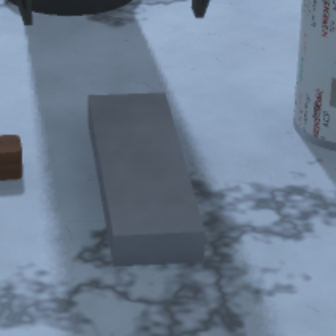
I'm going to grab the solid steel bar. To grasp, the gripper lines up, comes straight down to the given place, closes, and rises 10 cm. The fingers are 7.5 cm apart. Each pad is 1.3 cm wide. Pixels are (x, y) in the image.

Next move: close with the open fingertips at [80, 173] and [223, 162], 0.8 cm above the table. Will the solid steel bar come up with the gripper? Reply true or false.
true
